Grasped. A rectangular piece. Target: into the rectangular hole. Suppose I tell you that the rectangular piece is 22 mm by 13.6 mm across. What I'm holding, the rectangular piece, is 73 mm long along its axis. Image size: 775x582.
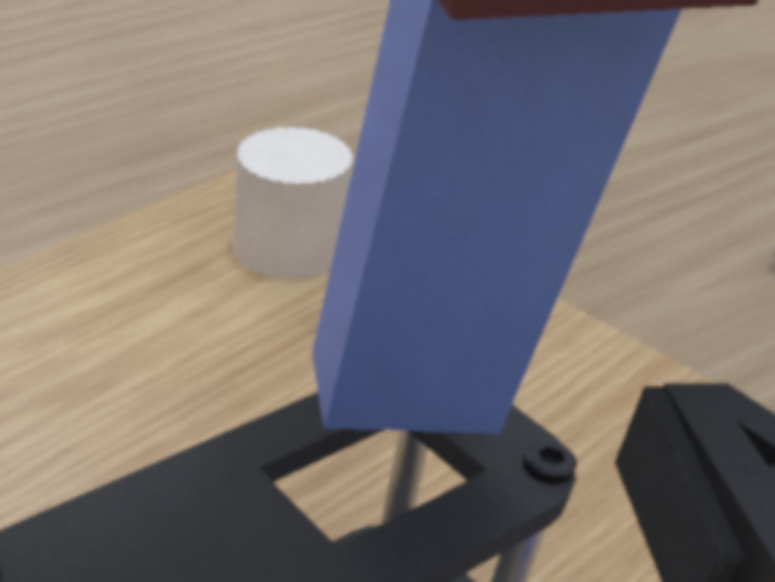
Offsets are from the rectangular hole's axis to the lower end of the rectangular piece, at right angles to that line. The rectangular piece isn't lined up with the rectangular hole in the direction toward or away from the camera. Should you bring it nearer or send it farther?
Nearer
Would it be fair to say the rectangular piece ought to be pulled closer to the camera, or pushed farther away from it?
pulled
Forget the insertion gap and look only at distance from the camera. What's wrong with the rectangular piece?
Too far from the camera.
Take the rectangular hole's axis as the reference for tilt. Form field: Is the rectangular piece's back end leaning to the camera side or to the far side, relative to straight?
The back end leans 3° to the camera side.
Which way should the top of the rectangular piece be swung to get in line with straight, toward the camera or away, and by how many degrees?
Away from the camera, 3°
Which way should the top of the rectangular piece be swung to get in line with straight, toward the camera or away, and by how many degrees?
Away from the camera, 3°
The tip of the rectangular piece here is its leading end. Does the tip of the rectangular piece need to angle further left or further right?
Further right
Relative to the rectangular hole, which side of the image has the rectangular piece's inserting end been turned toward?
Left
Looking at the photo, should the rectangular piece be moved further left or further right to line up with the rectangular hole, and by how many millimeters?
Further left, 2 mm
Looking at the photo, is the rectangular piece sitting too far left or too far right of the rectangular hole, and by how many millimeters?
Too far right, 2 mm
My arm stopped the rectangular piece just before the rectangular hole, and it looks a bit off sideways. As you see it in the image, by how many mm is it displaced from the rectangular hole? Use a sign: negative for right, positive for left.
-2 mm
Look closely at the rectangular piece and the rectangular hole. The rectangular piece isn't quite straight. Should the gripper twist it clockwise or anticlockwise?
anticlockwise
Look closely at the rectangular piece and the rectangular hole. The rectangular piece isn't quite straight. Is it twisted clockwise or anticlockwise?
clockwise
